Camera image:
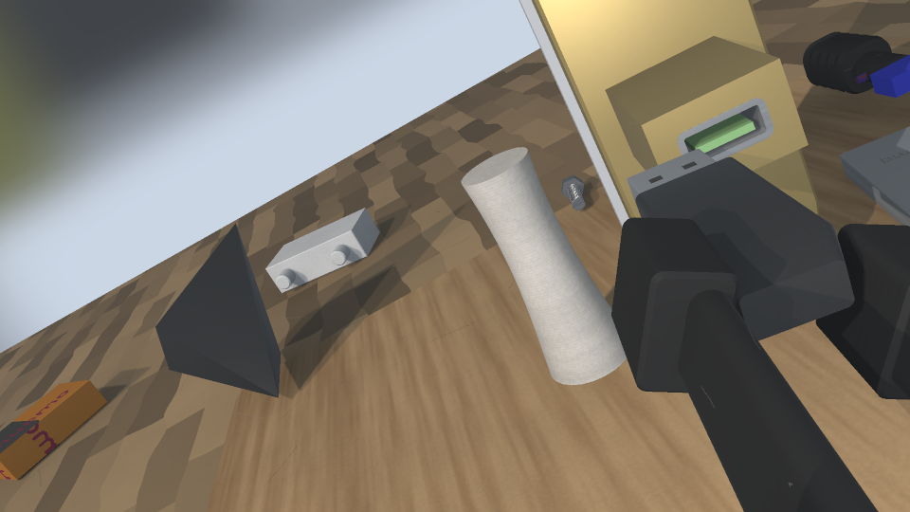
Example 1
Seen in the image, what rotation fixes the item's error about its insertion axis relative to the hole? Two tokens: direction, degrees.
anticlockwise 3.4
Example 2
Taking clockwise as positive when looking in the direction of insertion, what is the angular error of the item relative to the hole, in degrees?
3.4°
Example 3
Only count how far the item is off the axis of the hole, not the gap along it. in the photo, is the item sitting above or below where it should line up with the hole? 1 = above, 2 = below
2
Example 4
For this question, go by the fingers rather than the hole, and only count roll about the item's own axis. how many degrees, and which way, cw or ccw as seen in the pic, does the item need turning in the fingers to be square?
25.2° cw
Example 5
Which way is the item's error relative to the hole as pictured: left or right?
Left
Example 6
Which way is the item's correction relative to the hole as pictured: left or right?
Right
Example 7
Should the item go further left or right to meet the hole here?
right
